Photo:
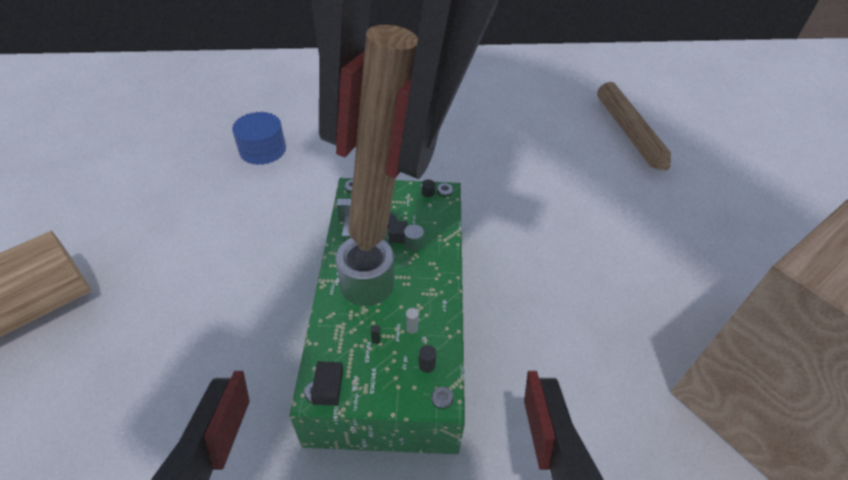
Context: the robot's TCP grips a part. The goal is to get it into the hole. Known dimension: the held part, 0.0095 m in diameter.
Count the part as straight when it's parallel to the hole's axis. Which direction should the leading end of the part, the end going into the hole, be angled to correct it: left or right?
right

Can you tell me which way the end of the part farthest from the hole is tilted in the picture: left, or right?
Right

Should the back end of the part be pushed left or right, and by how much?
Left, 8°

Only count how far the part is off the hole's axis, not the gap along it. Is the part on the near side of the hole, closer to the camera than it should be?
Yes
